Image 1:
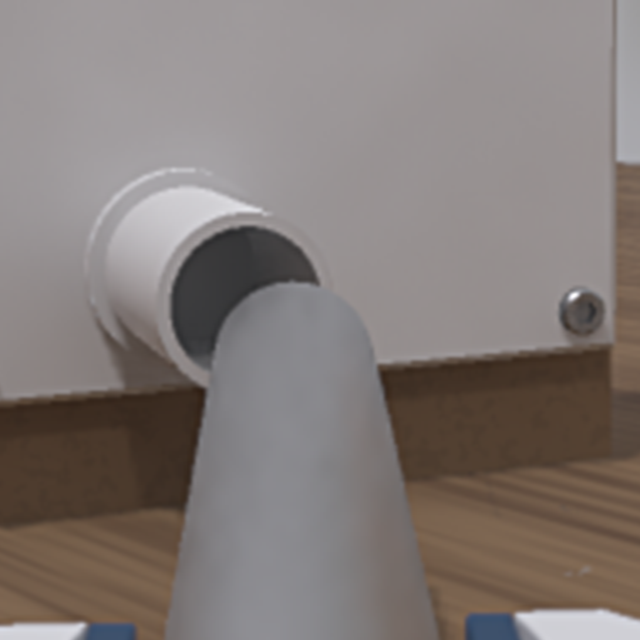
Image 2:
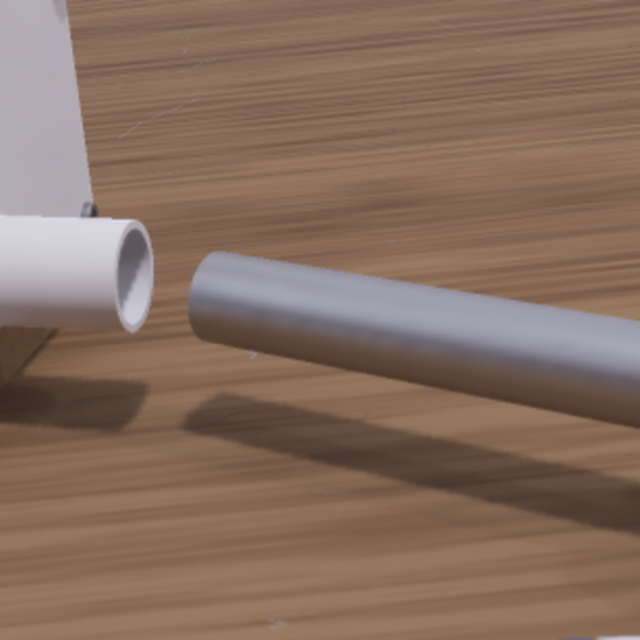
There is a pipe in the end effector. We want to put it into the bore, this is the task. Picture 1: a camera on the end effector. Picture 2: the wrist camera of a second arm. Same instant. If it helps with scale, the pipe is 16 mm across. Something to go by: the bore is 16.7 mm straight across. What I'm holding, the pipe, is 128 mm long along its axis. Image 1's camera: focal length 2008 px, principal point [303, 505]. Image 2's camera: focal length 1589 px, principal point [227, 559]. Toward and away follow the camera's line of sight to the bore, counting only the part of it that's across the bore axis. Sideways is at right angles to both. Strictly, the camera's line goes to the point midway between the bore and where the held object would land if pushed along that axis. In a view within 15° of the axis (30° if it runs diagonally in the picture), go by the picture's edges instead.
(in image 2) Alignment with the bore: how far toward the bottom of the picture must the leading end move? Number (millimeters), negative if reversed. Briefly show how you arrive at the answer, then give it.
Leading end at [213, 296], bore at [134, 276]
Gap along the axis ≈ 14.1 mm
Pushed straight in, it lands at [138, 293]
Its miss has a component of 16.9 px toward the bottom of the picture
Scale that way ≈ 5.7 px/mm
Offset = 16.9 / 5.7 = 3.0 mm
Answer: -3.0

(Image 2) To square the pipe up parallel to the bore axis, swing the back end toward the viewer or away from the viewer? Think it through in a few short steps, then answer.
If it were straight, the pipe would be seen about 72° from end-on
It's seen about 58° from end-on
Its back end leans 72 - 58 = 14° toward the viewer, so its leading end points away from the viewer
Answer: Away

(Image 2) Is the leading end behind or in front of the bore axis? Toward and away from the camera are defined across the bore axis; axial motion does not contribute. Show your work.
Image 2: leading end at [213, 296], bore at [134, 276]
Image 1: leading end at [293, 361], bore at [246, 304]
Let g be the gap along the axis, d the offset away from image 2's camera, and s the offset downward in image 2
s ≈ 3.0 mm
In image 2 it looks 14.1 mm out along the axis: 0.93 g + 0.36 d = 14.1
In image 1 it looks 6.9 mm out along the axis: 0.29 g + 0.94 d + 0.16 s = 6.9
Solving: g = 14.2 mm, d = 2.4 mm
Answer: Behind

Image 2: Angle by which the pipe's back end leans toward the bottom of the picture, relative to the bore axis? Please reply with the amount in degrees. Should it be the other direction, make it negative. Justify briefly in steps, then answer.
Leading end at [213, 296]
50 mm back along its center line: [472, 344]
If it were straight, that would be at [497, 309]
The difference has a component of 35.3 px toward the bottom of the picture
At about 6.17 px/mm, that's 35.3 / 6.17 = 5.7 mm
Its back end leans asin(5.7 / 50) = 7° that way, so its leading end points toward the top of the picture
Answer: 7
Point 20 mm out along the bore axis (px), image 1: [298, 334]
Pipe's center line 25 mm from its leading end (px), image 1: [295, 416]
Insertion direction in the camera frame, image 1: [-0.28, -0.24, 0.93]
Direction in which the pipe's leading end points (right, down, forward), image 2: [-0.84, -0.24, 0.49]
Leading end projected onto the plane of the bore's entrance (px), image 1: [257, 338]

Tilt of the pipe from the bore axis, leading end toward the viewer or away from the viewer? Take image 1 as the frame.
Away

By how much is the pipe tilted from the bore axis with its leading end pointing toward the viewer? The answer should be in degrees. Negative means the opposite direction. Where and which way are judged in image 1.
-13

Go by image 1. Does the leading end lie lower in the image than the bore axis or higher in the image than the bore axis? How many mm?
2.5 mm lower
